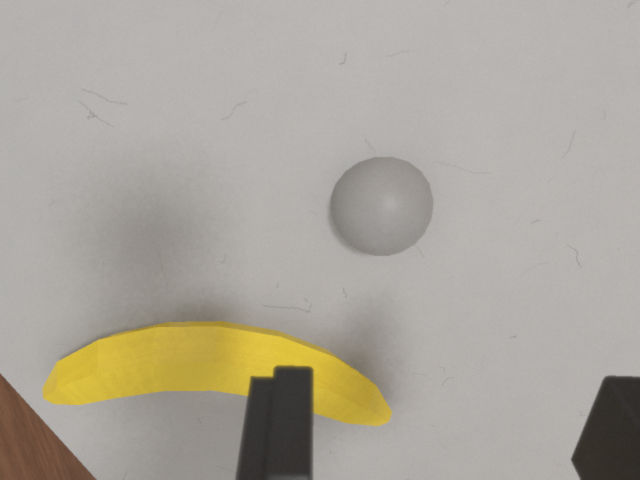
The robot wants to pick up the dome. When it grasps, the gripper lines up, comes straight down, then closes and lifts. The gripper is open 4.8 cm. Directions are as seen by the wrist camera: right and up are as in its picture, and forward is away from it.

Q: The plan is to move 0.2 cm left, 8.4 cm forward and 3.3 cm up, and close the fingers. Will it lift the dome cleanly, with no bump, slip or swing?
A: No.
